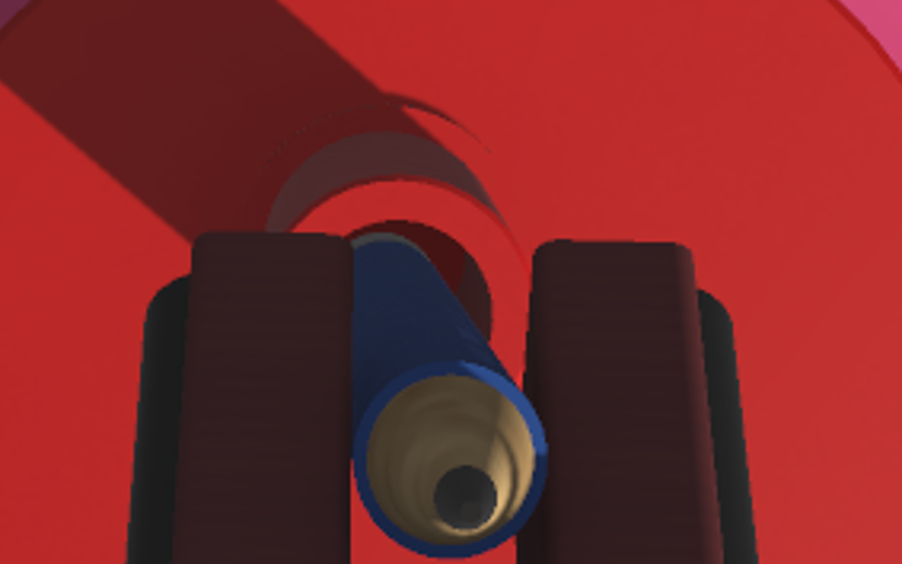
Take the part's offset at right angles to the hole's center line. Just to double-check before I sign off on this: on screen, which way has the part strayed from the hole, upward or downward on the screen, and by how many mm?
Upward, 2.9 mm
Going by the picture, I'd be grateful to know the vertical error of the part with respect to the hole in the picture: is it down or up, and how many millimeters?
Up, 2.9 mm
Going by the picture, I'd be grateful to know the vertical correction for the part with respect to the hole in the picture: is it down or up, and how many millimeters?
Down, 2.9 mm
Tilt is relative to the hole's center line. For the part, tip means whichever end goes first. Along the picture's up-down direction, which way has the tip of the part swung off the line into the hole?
Downward
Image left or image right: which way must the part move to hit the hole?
Image right
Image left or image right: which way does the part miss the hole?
Image left
